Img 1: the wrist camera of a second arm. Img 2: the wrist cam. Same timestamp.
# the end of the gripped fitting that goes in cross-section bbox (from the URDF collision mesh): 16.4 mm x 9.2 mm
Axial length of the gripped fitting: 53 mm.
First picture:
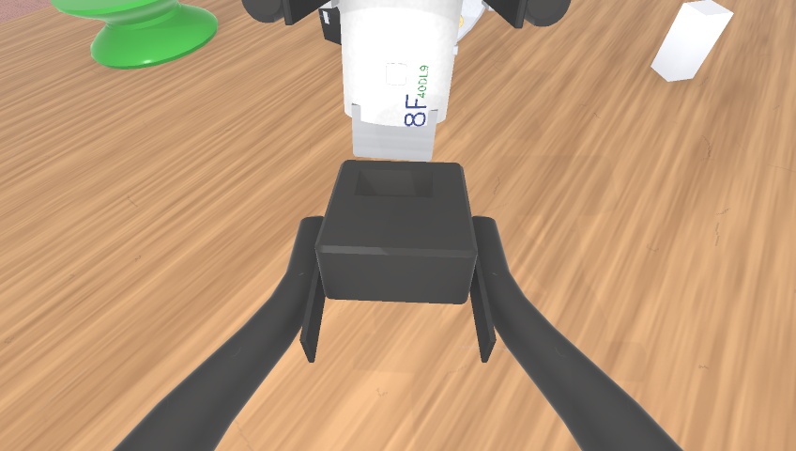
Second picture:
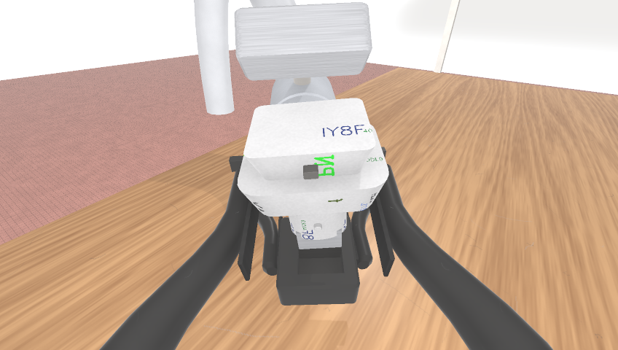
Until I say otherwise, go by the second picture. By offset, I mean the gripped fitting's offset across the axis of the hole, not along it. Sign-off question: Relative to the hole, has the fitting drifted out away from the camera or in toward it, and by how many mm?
Out away from the camera, 3.4 mm
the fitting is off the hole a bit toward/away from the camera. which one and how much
away, 3.4 mm
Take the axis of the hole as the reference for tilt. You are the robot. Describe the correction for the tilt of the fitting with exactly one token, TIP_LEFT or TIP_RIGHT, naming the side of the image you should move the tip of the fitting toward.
TIP_LEFT
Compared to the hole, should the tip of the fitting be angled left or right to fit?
Left.
